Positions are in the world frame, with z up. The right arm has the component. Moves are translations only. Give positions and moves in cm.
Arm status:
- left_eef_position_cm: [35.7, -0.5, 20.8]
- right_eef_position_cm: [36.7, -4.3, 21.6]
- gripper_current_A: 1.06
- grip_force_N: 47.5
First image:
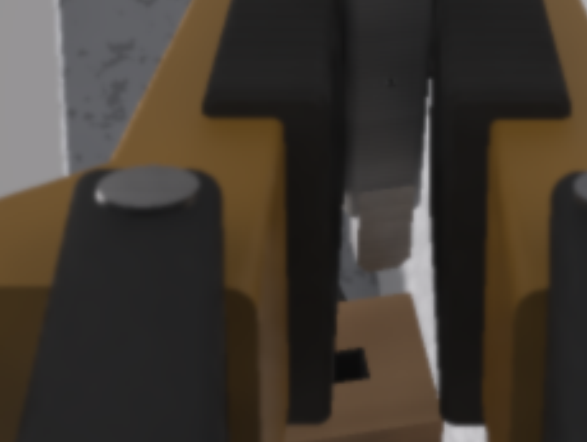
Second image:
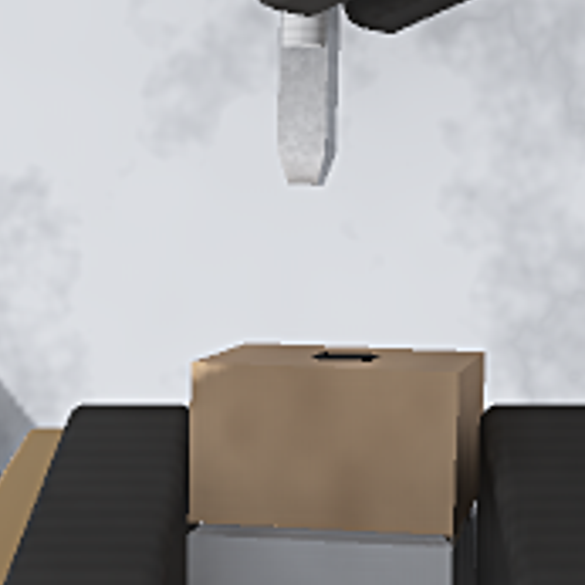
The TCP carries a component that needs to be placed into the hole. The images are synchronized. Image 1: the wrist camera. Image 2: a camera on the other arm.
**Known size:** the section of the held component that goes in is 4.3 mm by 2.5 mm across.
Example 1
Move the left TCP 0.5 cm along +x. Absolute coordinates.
[36.2, -0.5, 20.8]
